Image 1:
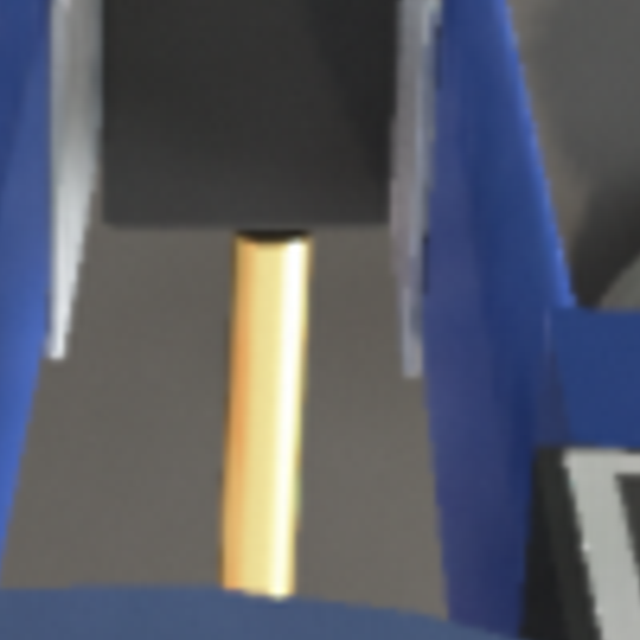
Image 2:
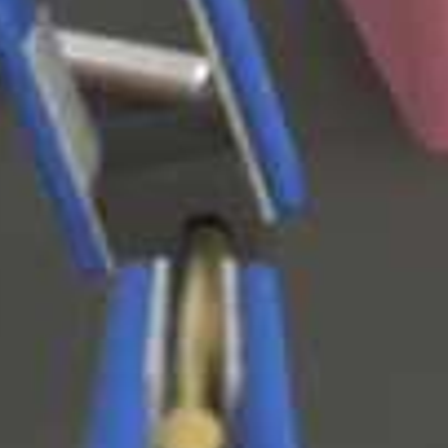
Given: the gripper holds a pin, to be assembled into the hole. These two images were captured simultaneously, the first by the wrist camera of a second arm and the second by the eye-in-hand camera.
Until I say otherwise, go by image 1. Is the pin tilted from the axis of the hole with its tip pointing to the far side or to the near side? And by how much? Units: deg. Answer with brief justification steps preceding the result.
Tip at (271, 230)
20 mm back along its center line: (260, 478)
If it were straight, that would be at (262, 477)
The difference has a component of 0.4 px to the near side
At about 6.7 px/mm, that's 0.4 / 6.7 = 0.1 mm
Its rear end leans asin(0.1 / 20) = 0° that way
So: 0 degrees
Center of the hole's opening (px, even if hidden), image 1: (275, 181)
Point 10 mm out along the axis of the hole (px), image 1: (270, 308)
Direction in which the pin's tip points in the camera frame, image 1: [0.03, -0.96, -0.26]
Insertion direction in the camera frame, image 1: [0.02, -0.96, -0.27]
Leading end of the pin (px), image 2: (204, 246)
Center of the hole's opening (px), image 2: (205, 236)
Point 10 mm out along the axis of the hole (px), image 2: (204, 259)
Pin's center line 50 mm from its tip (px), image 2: (193, 391)
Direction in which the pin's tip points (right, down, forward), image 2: [0.08, -0.34, 0.94]
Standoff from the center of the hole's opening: 3.9 mm
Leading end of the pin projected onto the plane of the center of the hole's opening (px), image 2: (204, 237)
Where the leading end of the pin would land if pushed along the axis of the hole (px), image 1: (273, 180)
